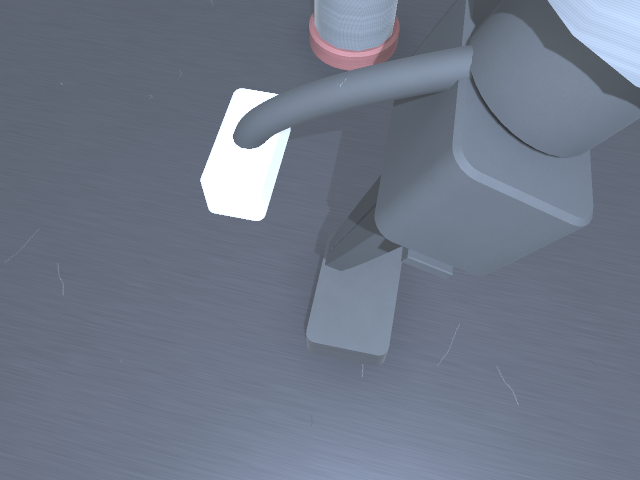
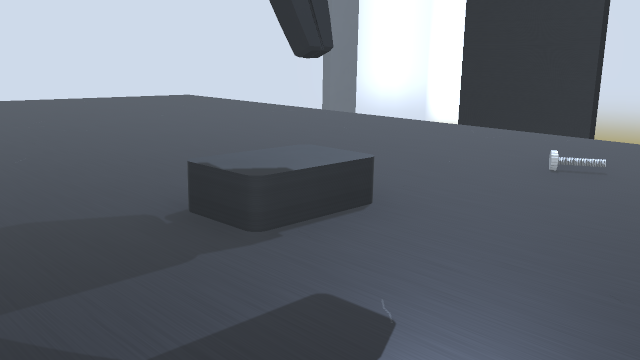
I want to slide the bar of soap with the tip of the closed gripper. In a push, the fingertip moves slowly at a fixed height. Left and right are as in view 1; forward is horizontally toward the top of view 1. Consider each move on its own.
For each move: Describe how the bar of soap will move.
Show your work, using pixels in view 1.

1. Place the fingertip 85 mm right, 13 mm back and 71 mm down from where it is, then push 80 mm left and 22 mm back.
Center of mass: (355, 297)
Path: (448, 316) to (339, 346)
Looking along the push, its line passes 31 mm left of the center of mass.
Pushing on the left turns it clockwise.
Answer: It slides, and turns clockwise by about 35° (seen from above).

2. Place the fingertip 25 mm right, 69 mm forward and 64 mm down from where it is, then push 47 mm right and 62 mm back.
Center of mass: (355, 297)
Path: (363, 216) to (430, 288)
Looking along the push, its line passes 47 mm left of the center of mass.
Pushing on the left turns it clockwise.
Answer: It slides, and turns clockwise by about 35° (seen from above).

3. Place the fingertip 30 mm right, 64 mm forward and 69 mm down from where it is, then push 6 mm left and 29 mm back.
Center of mass: (355, 297)
Path: (368, 225) to (362, 257)
Looking along the push, its line passes 1 mm right of the center of mass.
That leaves almost no lever to turn it.
Answer: It slides along with almost no turn.

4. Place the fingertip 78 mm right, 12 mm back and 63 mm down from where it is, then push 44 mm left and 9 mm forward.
Center of mass: (355, 297)
Path: (440, 311) to (379, 299)
The line of the push goes through the center of mass.
That leaves almost no lever to turn it.
Answer: It slides along with almost no turn.

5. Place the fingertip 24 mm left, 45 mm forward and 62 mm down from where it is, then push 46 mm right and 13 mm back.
Center of mass: (355, 297)
Path: (301, 241) to (361, 256)
Looking along the push, its line passes 31 mm left of the center of mass.
Pushing on the left turns it clockwise.
Answer: It slides, and turns clockwise by about 30° (seen from above).

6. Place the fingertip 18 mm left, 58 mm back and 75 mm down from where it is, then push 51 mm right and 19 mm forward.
Center of mass: (355, 297)
Path: (306, 380) to (377, 353)
Looking along the push, its line passes 43 mm right of the center of mass.
Pushing on the right turns it counterclockwise.
Answer: It slides, and turns counterclockwise by about 25° (seen from above).

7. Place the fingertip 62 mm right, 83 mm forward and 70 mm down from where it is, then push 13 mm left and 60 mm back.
Center of mass: (355, 297)
Path: (407, 206) to (396, 271)
Looking along the push, its line passes 27 mm left of the center of mass.
Pushing on the left turns it clockwise.
Answer: It slides, and turns clockwise by about 15° (seen from above).
